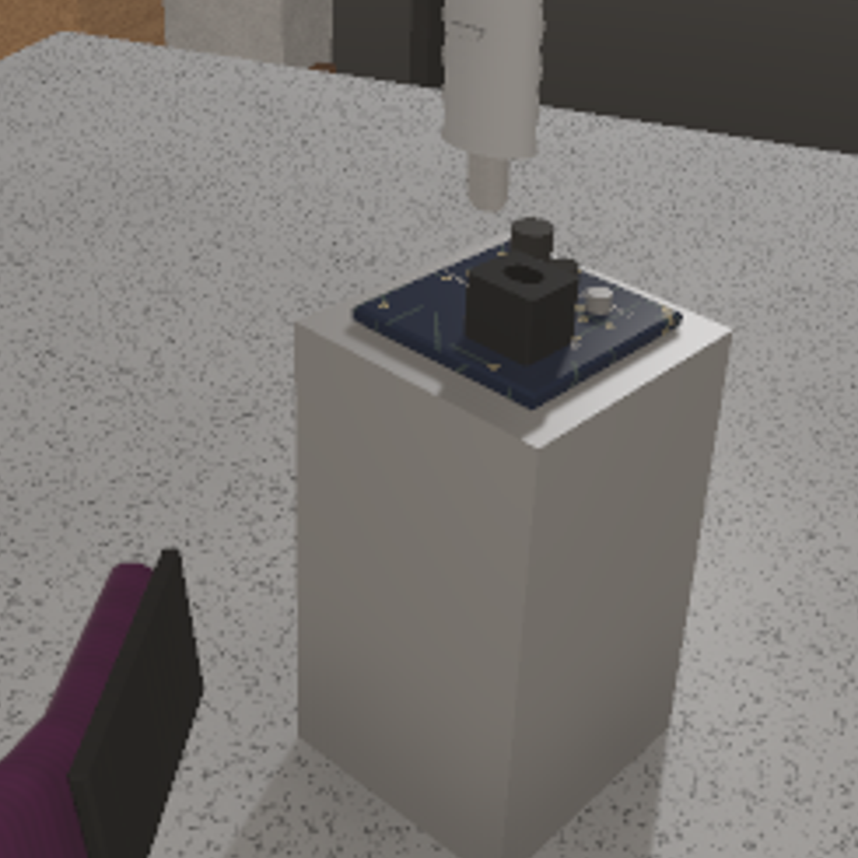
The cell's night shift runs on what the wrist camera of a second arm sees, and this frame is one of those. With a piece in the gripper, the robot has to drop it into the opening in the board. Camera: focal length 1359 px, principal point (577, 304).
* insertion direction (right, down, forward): [-0.09, 0.88, 0.46]
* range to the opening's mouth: 20.8 cm
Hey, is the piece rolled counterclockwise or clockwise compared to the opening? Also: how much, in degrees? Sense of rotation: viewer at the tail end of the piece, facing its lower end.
Can't tell exactly from this view: probably between 32 deg clockwise and 6 deg counterclockwise. I'd look again from closer, or from another side.
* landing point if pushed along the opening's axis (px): (483, 259)
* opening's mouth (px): (523, 274)
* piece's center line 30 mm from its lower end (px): (493, 11)
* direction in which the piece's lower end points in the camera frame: [-0.06, 0.89, 0.45]
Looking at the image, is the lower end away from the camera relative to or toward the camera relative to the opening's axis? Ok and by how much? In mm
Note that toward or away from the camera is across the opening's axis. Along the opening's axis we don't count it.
away, 4 mm
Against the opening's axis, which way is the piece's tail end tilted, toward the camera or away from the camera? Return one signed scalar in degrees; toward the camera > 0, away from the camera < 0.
-1
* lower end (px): (487, 206)
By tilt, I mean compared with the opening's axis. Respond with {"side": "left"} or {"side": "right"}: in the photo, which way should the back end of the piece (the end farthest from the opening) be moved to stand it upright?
{"side": "right"}
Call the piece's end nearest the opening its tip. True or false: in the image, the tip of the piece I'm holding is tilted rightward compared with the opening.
True
